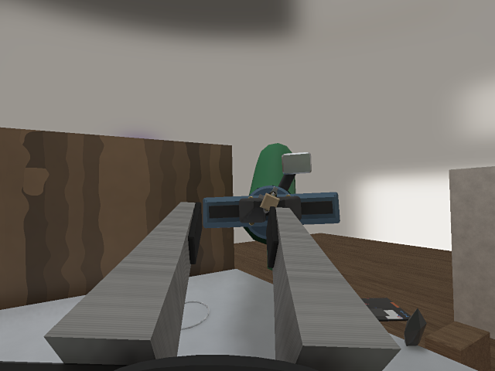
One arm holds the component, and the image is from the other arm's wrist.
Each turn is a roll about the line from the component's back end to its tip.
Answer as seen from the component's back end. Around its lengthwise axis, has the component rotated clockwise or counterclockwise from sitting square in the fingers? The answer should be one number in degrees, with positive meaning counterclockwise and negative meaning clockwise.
26
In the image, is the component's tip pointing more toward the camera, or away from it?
Toward
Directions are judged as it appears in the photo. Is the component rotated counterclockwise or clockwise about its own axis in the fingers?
Clockwise
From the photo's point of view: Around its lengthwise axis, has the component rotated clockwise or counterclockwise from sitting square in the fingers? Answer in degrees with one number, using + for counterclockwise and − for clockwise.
-26
